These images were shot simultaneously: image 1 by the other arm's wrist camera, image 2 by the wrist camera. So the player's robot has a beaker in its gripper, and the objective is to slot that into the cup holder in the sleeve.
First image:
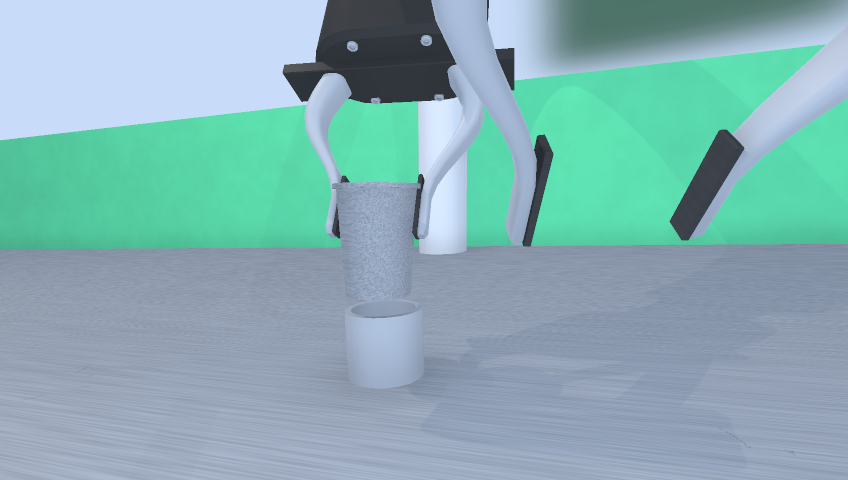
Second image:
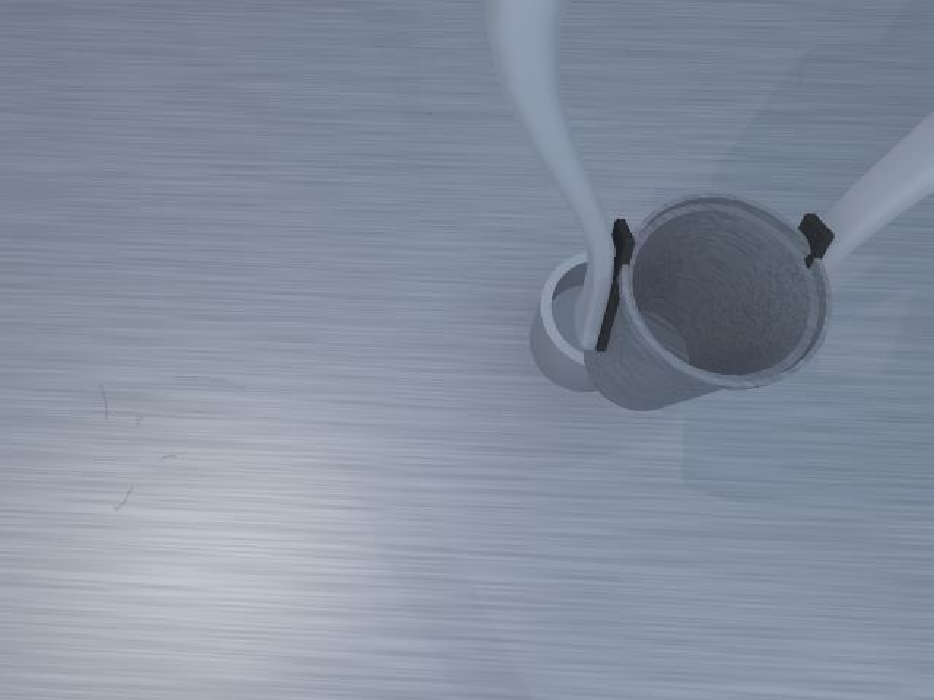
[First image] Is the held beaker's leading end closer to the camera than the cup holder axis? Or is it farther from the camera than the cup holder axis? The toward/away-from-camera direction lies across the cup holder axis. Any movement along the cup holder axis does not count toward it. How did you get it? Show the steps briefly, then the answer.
The first image: leading end at (378, 293), cup holder at (383, 307)
The second image: leading end at (637, 357), cup holder at (604, 308)
Let g be the gap along the axis, d the offset away from the first image's camera, and s the offset to the right in the first image
s ≈ -2.0 mm
In the first image it looks 6.3 mm out along the axis: 0.97 g + 0.23 d = 6.3
In the second image it looks 13.9 mm across the axis (right is positive): -0.83 d + 0.56 s = 13.9
Solving: g = 10.8 mm, d = -18.1 mm
Answer: closer
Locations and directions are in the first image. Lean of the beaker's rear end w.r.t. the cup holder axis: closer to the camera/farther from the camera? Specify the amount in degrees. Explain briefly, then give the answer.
If it were straight, the beaker would be seen about 78° from end-on
It's seen about 78° from end-on
Its rear end leans 78 - 78 = 0°
Answer: 0 degrees
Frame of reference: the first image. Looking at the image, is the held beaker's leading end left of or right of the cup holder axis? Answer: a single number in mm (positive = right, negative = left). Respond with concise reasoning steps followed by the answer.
Leading end at (378, 293), cup holder at (383, 307)
Gap along the axis ≈ 10.8 mm
Pushed straight in, it lands at (379, 318)
Its miss has a component of 4.4 px left
Scale that way ≈ 2.26 px/mm
Offset = 4.4 / 2.26 = 1.9 mm
Answer: -1.9
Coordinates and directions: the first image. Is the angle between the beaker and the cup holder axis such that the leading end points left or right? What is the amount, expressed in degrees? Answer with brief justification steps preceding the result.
Leading end at (378, 293)
30 mm back along its center line: (377, 222)
If it were straight, that would be at (374, 222)
The difference has a component of 2.5 px right
At about 2.42 px/mm, that's 2.5 / 2.42 = 1.0 mm
Its rear end leans asin(1.0 / 30) = 2° that way, so its leading end points left
Answer: left, 2 degrees
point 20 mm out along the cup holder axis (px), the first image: (381, 265)
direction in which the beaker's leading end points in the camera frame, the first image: [0.00, 1.00, 0.10]
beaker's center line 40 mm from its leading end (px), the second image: (710, 297)
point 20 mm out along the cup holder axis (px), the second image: (623, 279)
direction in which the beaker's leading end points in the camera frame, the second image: [-0.02, 0.29, 0.96]
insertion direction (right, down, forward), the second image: [0.01, 0.28, 0.96]
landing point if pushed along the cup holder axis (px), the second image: (625, 368)
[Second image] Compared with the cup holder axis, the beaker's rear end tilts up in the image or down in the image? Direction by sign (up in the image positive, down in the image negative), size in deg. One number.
1
